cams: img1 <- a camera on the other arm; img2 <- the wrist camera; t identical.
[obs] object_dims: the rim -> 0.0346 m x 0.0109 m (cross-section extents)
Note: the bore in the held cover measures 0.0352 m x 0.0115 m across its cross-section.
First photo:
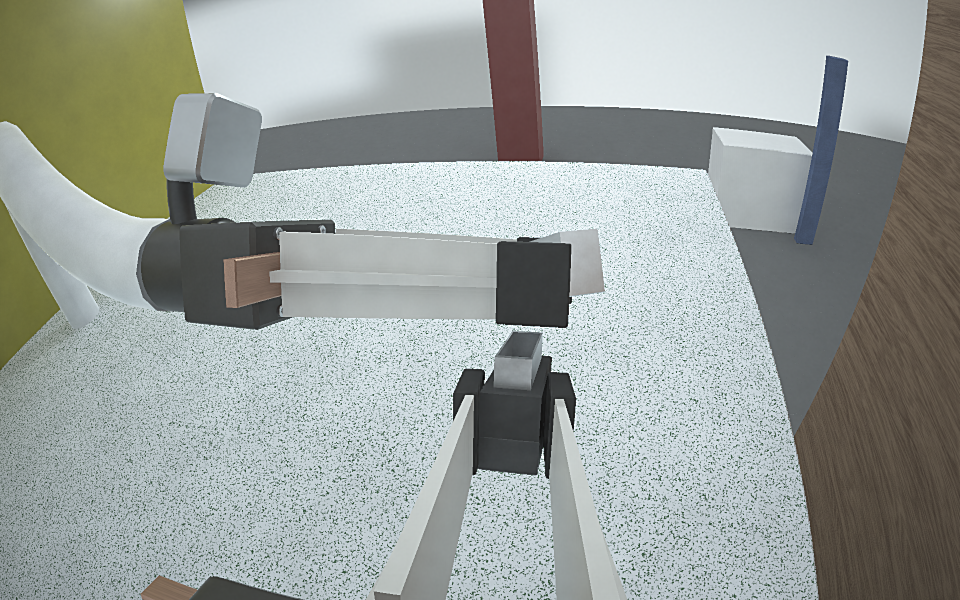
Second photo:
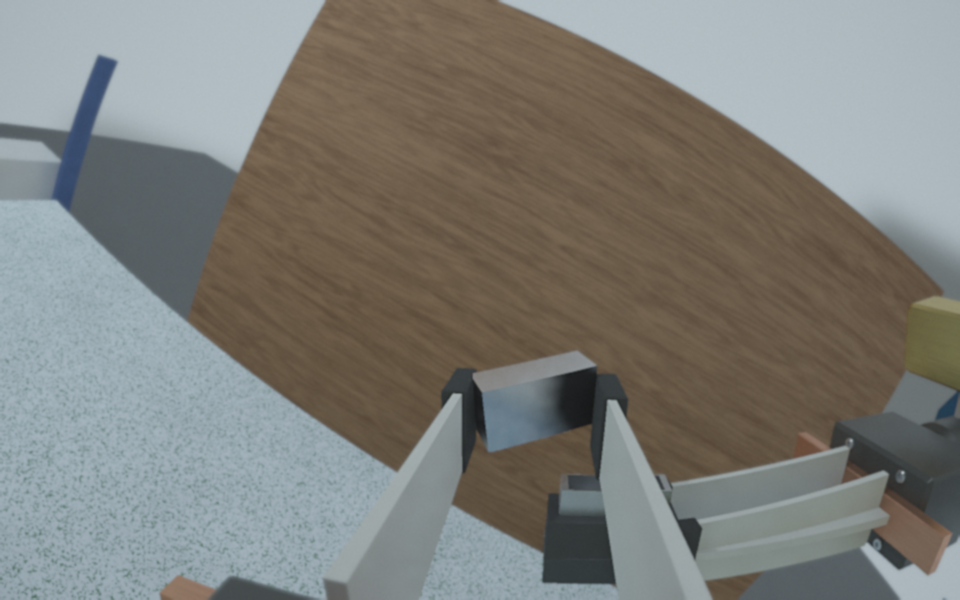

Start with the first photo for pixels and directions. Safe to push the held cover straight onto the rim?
Not yet. Swing the held cover's back end 9 degrees right and 6 degrees towards the camera, pivoting on its leading end. Roll it 23 degrees clockwise, as seen from its back end. Move the held cover 14.7 mm left and 25.0 mm towards the camera. Then guide it straight on.
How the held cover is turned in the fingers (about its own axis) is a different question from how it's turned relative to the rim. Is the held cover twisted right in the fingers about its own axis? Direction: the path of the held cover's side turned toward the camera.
Yes
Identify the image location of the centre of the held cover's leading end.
(566, 294)
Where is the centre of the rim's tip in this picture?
(521, 343)
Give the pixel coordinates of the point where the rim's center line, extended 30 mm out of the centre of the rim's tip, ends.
(524, 249)
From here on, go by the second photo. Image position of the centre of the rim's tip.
(615, 482)
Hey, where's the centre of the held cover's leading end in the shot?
(536, 428)
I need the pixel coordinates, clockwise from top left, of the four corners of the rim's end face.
(561, 473), (664, 474), (672, 490), (561, 490)
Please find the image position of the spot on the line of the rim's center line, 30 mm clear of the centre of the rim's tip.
(625, 394)
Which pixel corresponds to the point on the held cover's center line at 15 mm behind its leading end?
(534, 388)
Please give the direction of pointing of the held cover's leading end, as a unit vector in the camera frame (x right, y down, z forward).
[0.09, 0.95, 0.29]
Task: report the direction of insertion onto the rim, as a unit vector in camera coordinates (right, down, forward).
[-0.02, 0.99, 0.14]
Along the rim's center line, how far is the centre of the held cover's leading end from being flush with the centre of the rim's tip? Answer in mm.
12.8 mm
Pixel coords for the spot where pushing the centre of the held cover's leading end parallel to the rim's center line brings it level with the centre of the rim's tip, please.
(534, 462)
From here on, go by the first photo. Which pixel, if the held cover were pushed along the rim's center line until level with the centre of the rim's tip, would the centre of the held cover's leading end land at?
(564, 328)
